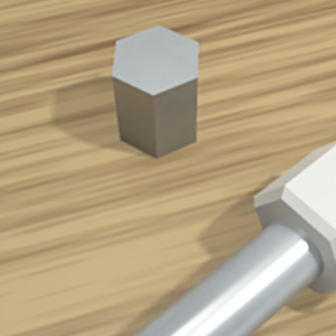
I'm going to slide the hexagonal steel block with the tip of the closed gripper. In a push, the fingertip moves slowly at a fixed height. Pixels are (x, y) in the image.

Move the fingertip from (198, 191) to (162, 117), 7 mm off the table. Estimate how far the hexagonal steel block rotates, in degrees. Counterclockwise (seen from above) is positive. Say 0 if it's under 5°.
0
